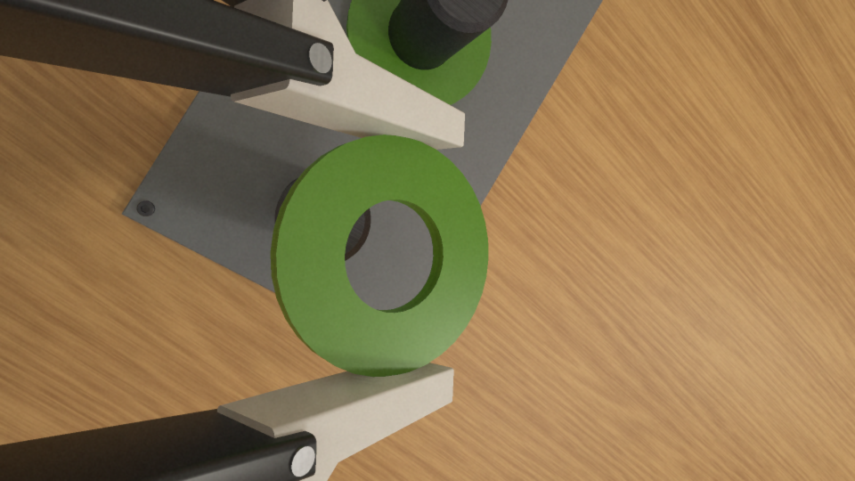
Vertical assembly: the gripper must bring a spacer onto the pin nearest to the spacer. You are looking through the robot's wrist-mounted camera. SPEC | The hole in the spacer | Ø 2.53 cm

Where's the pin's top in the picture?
(324, 220)
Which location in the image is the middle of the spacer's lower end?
(387, 255)
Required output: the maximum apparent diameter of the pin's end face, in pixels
82 px
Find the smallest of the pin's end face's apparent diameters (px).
80 px
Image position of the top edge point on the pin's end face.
(323, 179)
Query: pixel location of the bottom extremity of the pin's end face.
(325, 259)
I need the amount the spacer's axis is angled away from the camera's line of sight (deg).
29°
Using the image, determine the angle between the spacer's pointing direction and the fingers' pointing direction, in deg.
70°
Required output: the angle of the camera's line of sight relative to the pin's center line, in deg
6°
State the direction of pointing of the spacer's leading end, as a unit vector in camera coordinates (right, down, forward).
[-0.56, -0.03, 0.83]
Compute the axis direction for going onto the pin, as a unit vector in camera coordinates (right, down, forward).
[-0.28, -0.12, 0.95]
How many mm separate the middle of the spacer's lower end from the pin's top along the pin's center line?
Hard to tell from nearly end-on: probably 13 to 26 mm. A look from the side would help.
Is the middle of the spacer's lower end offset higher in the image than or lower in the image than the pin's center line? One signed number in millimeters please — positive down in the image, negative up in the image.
6.8
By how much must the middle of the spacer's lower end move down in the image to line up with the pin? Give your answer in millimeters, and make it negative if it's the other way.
-6.8
